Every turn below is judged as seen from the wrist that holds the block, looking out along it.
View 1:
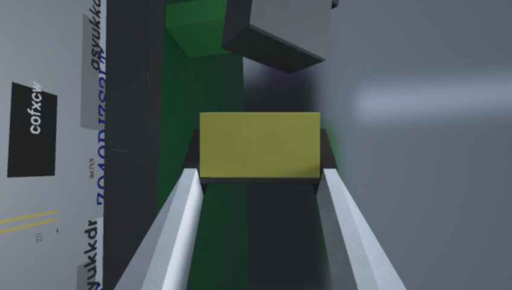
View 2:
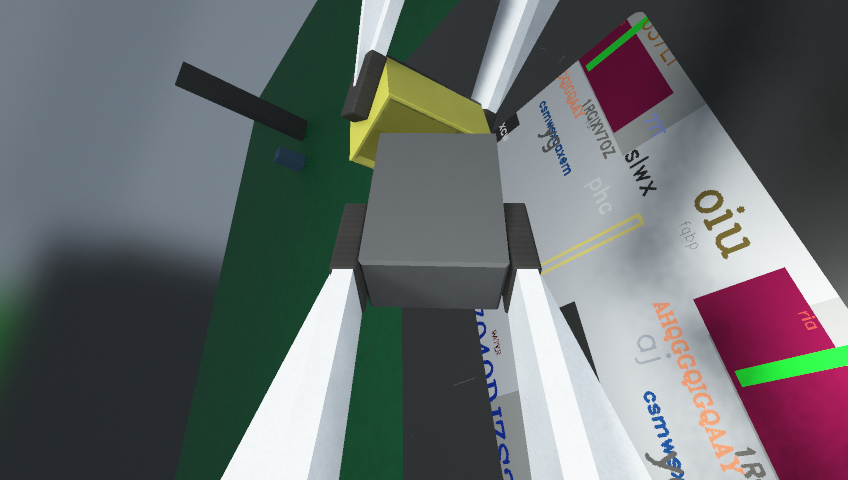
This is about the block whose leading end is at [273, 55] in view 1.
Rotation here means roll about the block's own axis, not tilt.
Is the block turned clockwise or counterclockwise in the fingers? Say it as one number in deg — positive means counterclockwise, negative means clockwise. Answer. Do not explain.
0.3
